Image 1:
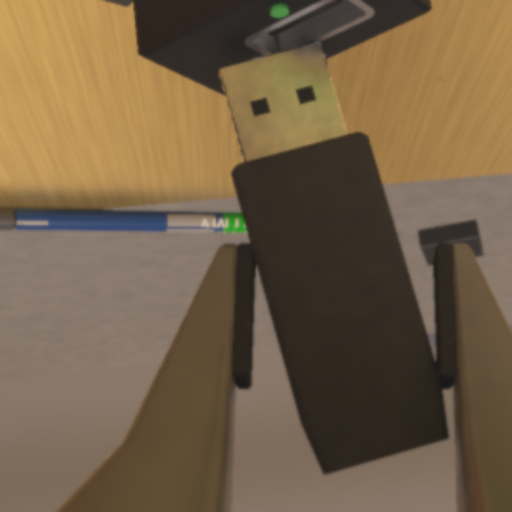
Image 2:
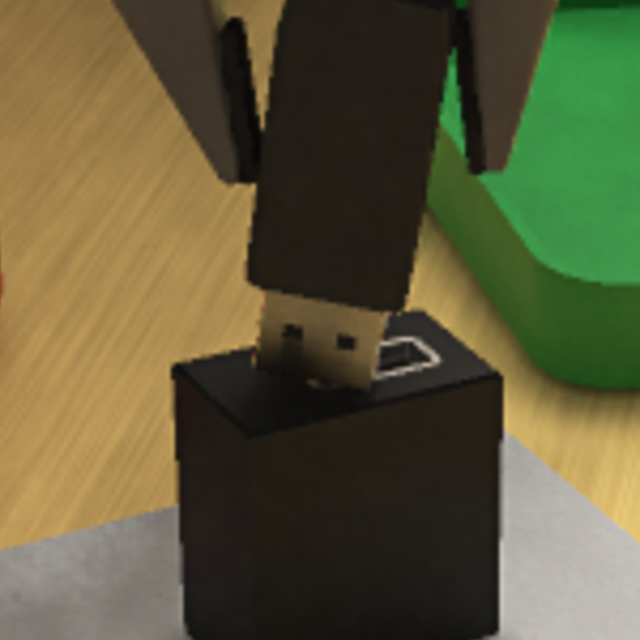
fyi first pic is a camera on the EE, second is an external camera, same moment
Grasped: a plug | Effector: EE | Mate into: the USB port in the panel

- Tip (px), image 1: (270, 60)
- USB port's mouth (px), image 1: (308, 27)
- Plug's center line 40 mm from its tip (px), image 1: (367, 398)
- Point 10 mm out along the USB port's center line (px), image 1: (320, 109)
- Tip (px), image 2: (315, 368)
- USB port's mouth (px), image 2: (367, 363)
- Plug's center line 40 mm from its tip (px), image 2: (367, 32)
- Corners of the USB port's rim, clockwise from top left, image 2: (300, 365), (410, 340), (434, 361), (324, 387)
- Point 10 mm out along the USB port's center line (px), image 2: (367, 277)
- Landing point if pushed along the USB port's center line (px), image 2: (316, 379)
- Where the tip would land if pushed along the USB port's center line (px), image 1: (268, 51)
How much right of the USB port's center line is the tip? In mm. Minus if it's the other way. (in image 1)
-5
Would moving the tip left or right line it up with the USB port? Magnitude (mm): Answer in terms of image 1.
Right, 5 mm
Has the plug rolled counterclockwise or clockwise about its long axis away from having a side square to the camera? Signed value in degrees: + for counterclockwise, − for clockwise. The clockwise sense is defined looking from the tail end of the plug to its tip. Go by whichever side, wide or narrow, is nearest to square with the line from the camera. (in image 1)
-4
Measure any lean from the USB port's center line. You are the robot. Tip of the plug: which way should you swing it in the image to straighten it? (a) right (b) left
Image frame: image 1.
a
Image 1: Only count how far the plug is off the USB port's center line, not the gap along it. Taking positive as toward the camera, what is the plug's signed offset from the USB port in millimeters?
-4 mm
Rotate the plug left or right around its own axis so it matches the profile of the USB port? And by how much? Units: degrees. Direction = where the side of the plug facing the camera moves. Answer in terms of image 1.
Left, 35°
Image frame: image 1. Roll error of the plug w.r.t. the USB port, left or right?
Right
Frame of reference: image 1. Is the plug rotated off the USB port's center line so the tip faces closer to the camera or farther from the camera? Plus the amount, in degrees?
Closer, 8°
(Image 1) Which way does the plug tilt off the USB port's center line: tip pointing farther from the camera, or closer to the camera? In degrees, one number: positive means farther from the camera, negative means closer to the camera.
-8
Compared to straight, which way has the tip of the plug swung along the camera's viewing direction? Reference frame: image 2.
Away from the camera
